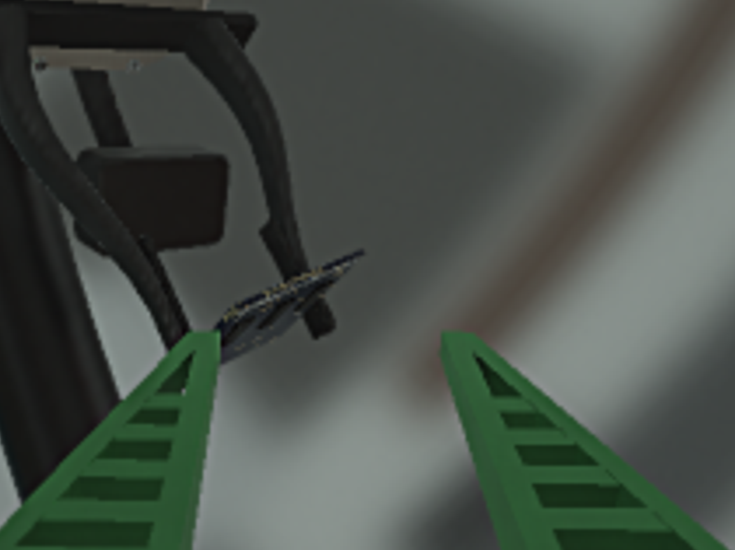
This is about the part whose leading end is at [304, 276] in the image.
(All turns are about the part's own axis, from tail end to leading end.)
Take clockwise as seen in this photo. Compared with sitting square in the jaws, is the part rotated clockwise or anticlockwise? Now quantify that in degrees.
9.9° anticlockwise
